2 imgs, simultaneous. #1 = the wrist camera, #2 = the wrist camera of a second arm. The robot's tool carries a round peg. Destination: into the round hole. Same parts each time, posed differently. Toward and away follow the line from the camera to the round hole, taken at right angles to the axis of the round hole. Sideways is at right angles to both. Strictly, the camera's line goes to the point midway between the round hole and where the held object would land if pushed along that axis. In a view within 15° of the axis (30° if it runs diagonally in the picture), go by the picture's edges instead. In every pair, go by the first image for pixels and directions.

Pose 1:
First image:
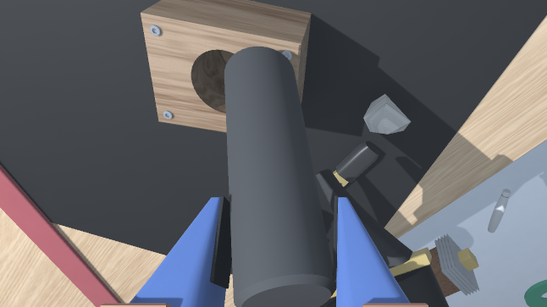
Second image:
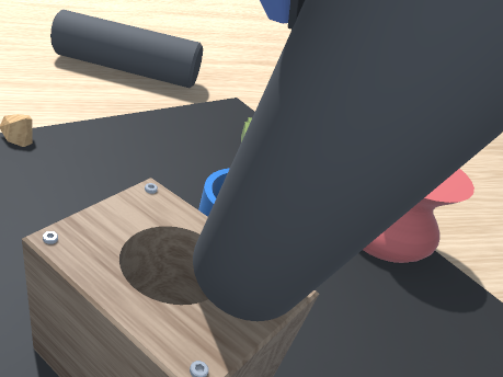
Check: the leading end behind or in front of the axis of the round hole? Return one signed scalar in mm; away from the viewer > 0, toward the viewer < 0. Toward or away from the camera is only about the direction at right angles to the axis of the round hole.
-15.7
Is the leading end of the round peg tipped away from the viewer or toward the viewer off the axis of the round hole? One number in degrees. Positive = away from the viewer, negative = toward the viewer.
-6
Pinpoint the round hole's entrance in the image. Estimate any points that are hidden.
(225, 83)

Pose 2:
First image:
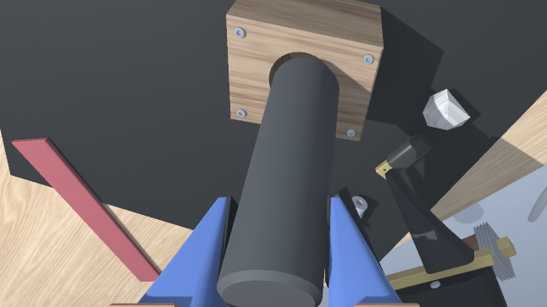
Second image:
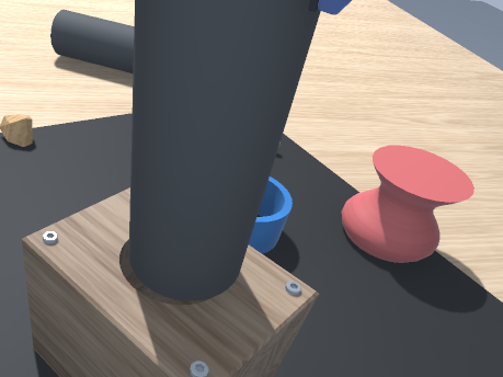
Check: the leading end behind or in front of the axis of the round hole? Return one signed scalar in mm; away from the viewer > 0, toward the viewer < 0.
-1.2
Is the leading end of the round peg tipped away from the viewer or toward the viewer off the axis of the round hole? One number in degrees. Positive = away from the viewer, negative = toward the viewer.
-6
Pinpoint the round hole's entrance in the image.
(301, 84)
